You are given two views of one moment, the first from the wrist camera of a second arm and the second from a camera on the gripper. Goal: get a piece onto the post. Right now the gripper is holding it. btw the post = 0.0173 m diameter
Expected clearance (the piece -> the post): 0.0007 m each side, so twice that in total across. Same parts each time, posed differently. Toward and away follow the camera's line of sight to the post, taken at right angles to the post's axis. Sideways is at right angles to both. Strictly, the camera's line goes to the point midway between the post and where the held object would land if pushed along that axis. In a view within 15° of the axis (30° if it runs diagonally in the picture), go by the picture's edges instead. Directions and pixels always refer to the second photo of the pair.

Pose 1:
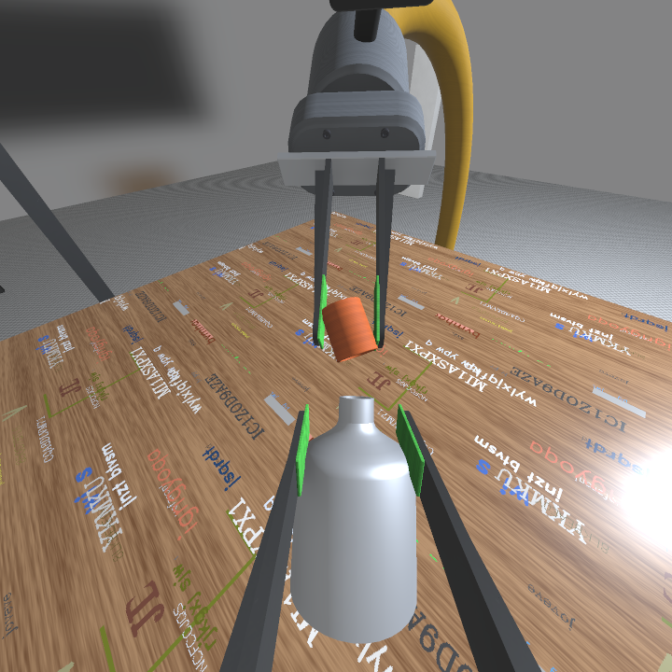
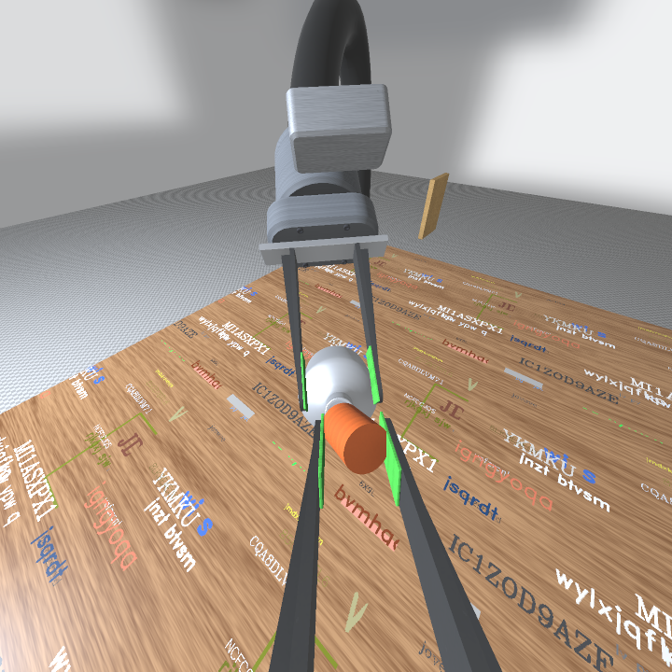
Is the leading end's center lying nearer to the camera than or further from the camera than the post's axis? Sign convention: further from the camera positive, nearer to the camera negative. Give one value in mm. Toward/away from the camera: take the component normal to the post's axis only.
-2.5
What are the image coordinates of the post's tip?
(339, 412)

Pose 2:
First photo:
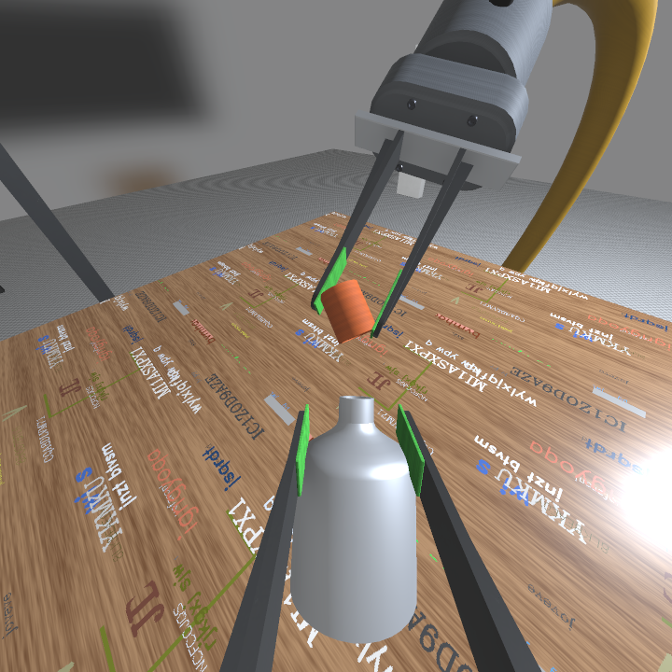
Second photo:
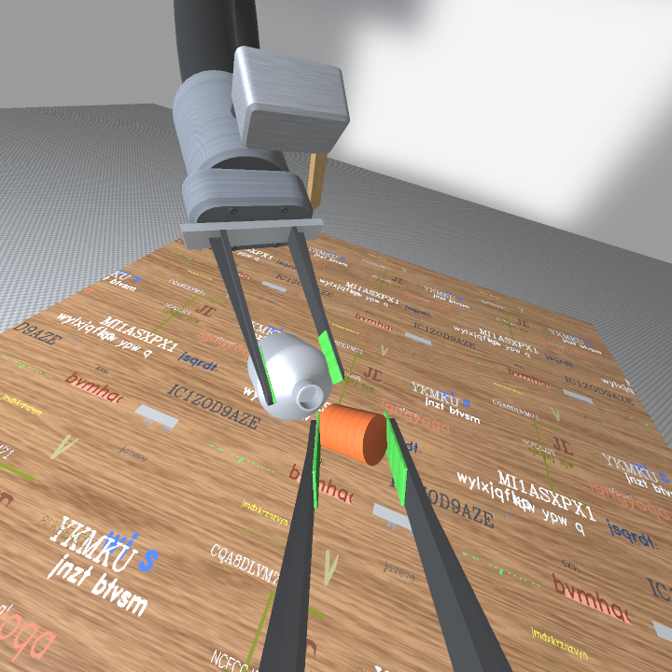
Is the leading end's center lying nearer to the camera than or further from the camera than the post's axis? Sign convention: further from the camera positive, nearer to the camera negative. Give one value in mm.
1.7
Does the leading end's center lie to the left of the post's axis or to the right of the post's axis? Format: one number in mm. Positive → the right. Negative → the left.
-1.3
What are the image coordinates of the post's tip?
(310, 398)
